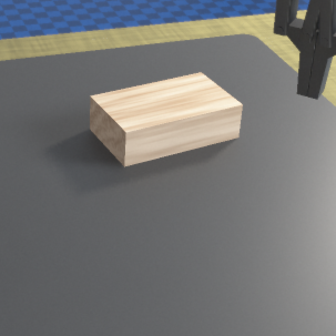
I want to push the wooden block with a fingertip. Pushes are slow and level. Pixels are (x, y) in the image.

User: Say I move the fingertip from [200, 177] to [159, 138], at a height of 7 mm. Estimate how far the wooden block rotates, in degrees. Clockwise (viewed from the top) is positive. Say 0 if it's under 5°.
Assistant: 18
